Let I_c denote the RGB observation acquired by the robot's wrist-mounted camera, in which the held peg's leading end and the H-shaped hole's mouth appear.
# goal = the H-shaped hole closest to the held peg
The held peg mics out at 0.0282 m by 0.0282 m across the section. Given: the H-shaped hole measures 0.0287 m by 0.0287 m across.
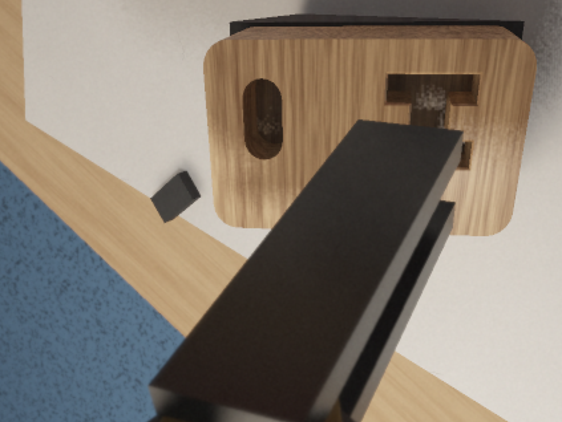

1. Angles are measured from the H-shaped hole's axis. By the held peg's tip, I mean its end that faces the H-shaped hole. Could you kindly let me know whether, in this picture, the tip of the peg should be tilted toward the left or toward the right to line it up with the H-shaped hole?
The tip should be tilted toward the left.

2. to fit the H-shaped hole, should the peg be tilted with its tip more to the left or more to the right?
left

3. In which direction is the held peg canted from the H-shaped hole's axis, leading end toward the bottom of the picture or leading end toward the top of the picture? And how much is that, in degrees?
up, 13°

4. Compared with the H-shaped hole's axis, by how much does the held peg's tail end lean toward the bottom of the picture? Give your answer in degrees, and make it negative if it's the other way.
+13

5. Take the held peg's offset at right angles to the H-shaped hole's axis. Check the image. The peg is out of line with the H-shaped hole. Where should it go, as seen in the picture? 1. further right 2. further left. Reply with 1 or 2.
1

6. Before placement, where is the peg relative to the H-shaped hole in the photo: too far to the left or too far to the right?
It's too far to the left.

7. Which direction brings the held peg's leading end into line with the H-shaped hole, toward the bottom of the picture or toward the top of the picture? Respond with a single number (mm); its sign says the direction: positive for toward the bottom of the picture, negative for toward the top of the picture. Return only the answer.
-5.1

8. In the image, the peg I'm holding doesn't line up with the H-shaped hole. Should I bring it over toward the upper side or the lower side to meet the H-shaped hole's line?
upper

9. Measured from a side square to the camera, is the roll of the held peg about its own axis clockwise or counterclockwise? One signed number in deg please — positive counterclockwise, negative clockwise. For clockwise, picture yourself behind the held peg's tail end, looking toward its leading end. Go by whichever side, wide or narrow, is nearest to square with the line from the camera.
+26

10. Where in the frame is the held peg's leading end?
[406, 175]

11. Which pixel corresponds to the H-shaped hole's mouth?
[429, 122]

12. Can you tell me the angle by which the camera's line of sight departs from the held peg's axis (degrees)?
31°

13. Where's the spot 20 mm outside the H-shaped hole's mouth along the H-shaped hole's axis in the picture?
[431, 136]

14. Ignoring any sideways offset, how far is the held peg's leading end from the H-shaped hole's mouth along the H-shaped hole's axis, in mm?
Hard to tell from nearly end-on: about 36 to 62 mm. A look from the side would settle it.

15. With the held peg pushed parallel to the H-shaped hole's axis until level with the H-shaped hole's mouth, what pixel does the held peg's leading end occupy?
[407, 138]
